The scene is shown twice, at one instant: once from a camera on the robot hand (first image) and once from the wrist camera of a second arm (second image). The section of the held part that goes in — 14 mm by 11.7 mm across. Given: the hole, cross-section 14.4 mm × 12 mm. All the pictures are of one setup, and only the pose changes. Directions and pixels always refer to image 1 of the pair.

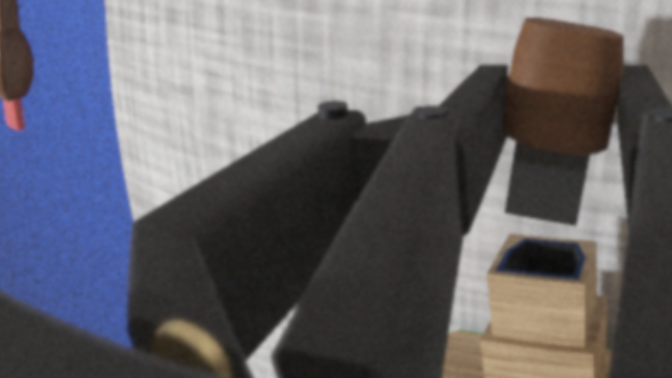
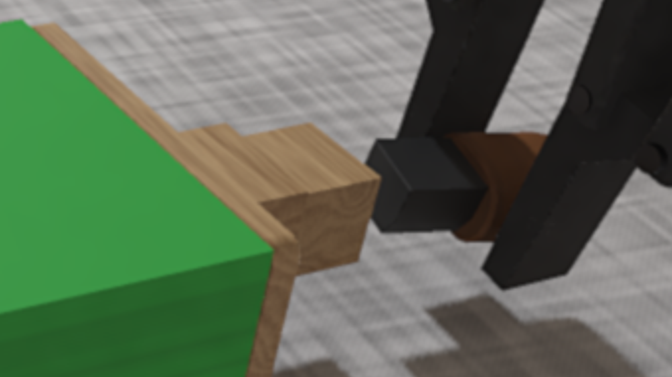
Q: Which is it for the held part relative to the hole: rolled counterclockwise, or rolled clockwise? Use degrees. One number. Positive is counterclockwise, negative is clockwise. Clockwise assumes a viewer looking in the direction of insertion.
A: 8

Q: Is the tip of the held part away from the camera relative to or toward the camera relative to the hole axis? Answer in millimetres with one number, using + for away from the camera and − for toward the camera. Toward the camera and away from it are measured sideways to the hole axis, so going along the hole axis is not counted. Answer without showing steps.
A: 2.3

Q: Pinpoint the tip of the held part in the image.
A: x=542, y=208

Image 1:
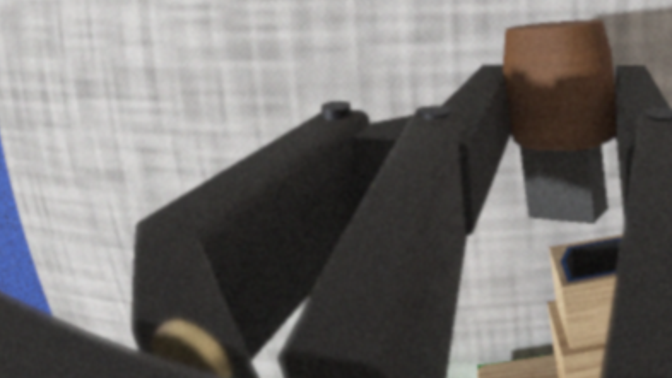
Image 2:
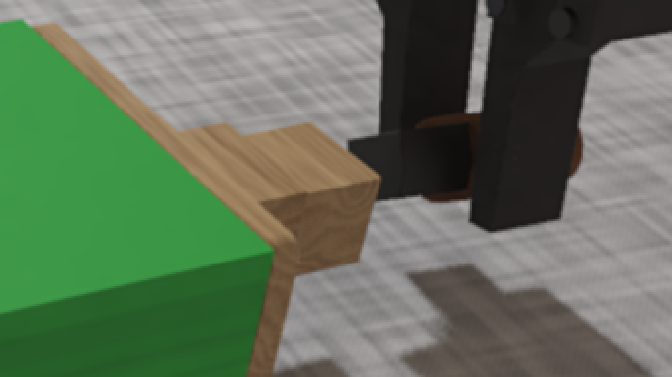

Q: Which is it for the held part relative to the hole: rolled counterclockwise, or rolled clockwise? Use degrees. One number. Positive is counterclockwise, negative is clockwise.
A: -35

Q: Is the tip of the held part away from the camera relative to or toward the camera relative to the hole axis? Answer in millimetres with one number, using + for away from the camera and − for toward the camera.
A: -0.2

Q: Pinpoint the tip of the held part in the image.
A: x=573, y=210

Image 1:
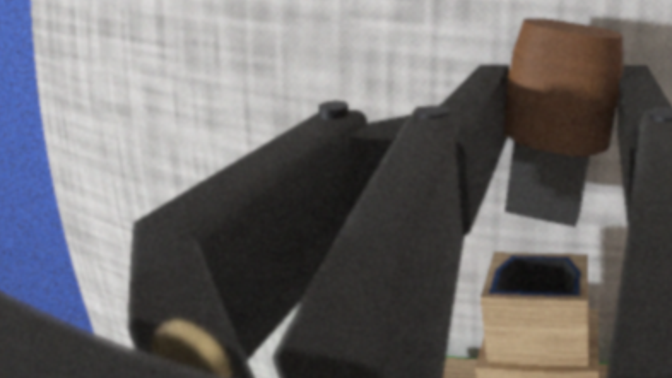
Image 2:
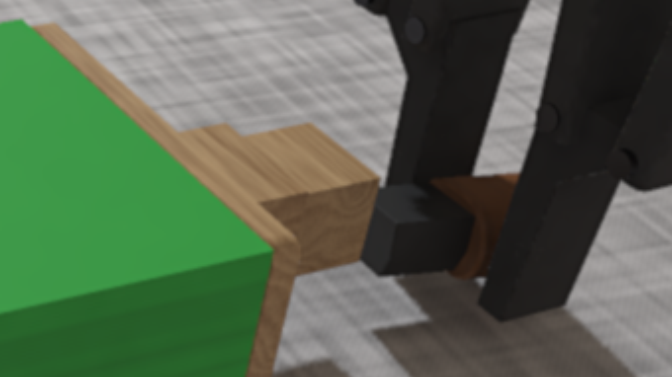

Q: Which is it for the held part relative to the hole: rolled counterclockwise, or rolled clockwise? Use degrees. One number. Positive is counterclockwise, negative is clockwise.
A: -7

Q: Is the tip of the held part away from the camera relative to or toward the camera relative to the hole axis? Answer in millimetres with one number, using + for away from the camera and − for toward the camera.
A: 10.4

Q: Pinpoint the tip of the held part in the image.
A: x=545, y=208

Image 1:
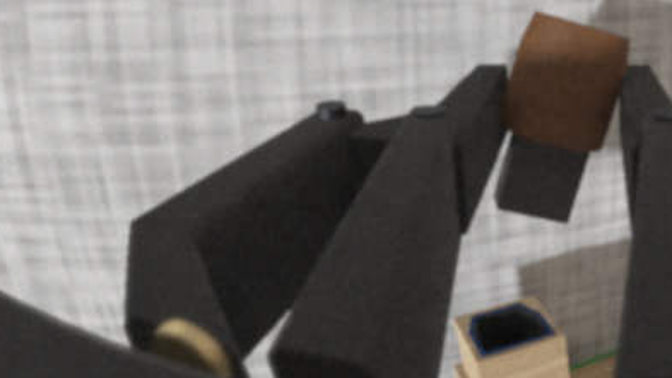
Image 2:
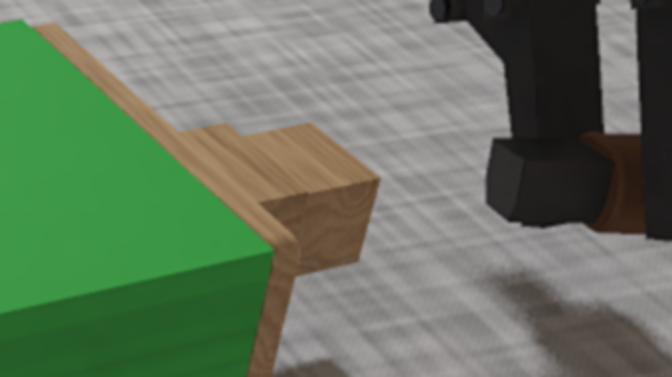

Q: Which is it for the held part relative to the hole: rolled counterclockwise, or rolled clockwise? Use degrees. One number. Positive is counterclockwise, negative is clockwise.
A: -15

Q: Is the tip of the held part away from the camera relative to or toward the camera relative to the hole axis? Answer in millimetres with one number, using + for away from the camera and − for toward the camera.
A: 2.0

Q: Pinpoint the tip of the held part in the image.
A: x=527, y=206
